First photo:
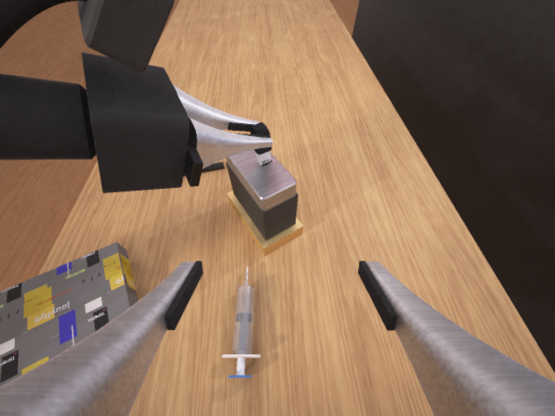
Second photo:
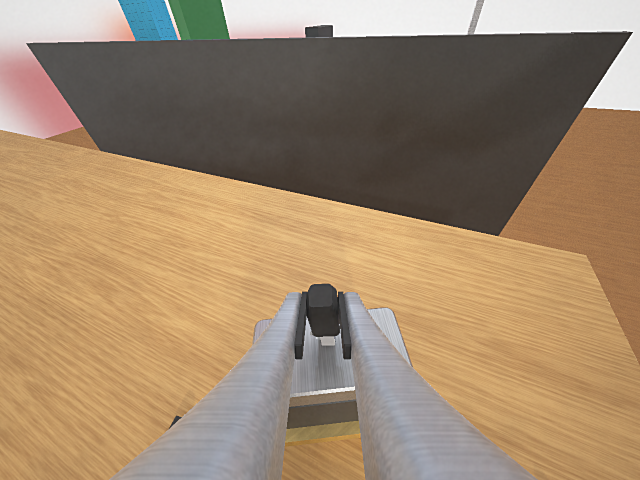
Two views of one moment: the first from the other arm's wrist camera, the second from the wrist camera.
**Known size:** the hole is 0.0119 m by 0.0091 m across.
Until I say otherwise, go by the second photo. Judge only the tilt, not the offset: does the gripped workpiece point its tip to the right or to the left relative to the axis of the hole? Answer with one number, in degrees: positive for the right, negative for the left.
4
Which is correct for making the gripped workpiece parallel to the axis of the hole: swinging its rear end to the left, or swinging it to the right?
Right
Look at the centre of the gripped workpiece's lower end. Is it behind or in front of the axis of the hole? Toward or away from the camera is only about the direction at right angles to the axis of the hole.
In front
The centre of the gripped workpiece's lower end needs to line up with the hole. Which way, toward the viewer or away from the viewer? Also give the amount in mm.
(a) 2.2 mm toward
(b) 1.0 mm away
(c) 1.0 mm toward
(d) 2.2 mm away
d
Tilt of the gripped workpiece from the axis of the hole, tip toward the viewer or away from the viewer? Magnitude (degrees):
Away, 2°
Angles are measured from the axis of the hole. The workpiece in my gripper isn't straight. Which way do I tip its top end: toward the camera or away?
Away from the camera.
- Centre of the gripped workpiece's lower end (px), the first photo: x=264, y=161
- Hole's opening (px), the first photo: x=266, y=161
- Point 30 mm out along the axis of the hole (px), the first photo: x=264, y=136
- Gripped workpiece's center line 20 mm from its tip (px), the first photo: x=261, y=144
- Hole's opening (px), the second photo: x=327, y=331
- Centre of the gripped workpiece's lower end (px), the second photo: x=328, y=334
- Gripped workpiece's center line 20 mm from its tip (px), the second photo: x=325, y=316
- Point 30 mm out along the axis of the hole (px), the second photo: x=326, y=301
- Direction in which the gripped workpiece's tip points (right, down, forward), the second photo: [0.11, 0.69, 0.71]
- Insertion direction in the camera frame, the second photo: [0.04, 0.72, 0.69]
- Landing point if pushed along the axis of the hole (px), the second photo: x=328, y=335
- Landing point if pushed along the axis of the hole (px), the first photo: x=264, y=162
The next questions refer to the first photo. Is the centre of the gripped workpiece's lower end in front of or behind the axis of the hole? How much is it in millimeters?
In front, 1.3 mm
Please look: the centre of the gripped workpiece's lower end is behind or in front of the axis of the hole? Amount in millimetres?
In front, 1.3 mm
